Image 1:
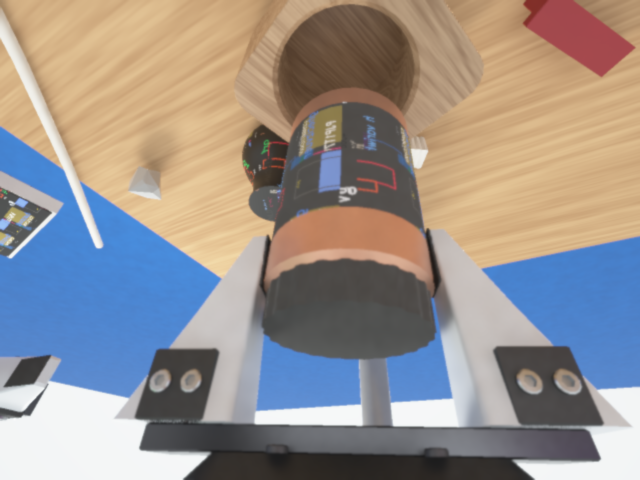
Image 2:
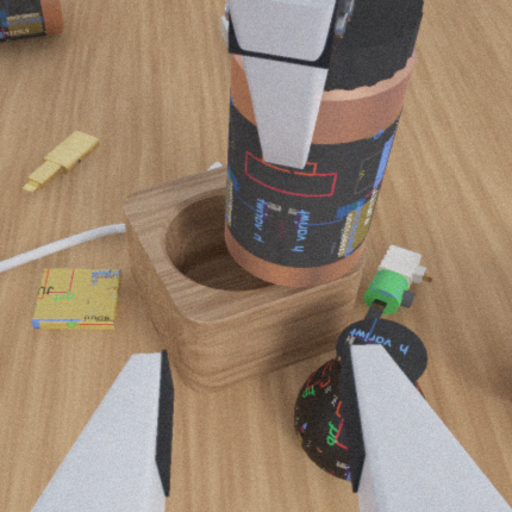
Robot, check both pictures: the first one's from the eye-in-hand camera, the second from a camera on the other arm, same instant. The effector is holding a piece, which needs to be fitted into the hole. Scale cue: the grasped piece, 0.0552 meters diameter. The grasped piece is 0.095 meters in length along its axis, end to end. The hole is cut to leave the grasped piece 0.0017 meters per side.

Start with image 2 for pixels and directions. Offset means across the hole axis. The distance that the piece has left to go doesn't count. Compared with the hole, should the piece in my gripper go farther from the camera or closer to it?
It should go farther from the camera.
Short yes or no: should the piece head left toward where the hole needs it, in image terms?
Yes
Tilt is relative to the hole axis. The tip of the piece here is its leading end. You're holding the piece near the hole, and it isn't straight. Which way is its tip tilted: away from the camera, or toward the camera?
away
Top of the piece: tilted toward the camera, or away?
Toward
